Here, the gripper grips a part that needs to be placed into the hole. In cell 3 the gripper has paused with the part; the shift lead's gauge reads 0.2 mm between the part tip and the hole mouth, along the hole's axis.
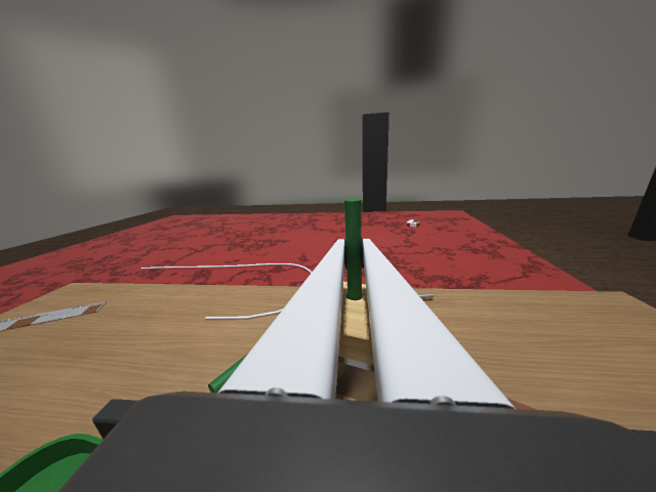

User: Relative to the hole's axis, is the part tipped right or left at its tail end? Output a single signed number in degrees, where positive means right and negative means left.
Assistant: 0
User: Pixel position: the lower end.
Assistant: [354, 295]
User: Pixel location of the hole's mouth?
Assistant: [354, 295]
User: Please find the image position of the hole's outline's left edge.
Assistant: [347, 295]
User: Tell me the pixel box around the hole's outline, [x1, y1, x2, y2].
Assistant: [347, 291, 362, 299]
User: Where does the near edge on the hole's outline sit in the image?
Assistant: [354, 299]
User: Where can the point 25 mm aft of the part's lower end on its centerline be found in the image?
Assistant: [354, 265]
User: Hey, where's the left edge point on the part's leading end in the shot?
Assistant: [347, 295]
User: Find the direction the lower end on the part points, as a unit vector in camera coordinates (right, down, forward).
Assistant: [0.06, 0.94, 0.35]
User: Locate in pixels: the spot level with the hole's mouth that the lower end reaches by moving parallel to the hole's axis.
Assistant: [354, 295]
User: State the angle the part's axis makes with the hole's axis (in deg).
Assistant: 0
